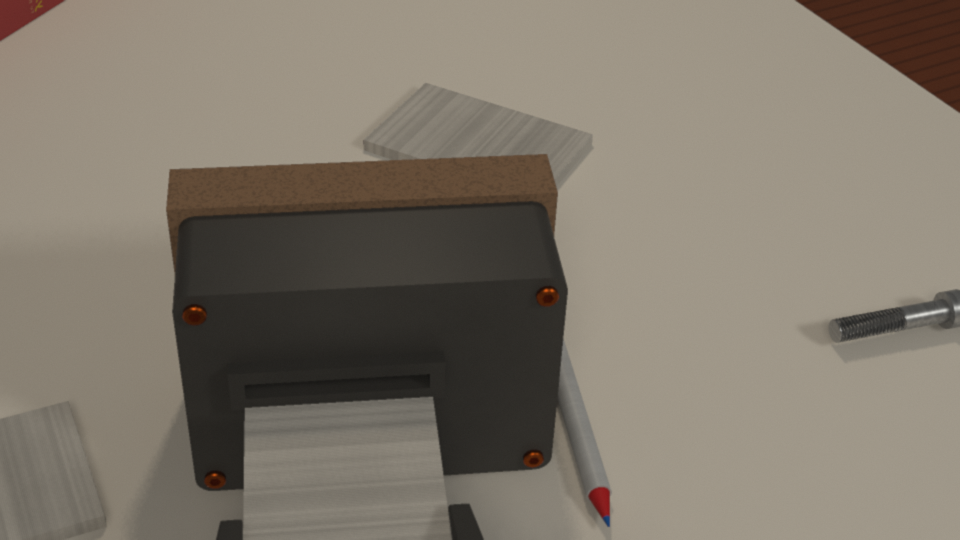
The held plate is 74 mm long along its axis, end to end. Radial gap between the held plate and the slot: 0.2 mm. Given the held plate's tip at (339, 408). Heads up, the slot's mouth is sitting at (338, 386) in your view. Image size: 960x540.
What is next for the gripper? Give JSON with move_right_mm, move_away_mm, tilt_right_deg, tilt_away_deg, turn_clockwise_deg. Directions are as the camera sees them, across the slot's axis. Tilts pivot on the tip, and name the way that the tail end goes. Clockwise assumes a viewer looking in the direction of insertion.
{"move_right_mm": -0.1, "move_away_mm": -0.1, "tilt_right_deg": 0, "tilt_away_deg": 0, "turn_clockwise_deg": 0}
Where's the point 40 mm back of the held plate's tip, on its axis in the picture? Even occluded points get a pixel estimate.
(347, 528)
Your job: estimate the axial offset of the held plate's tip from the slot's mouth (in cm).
0.81 cm
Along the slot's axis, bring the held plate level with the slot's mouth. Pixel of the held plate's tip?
(338, 386)
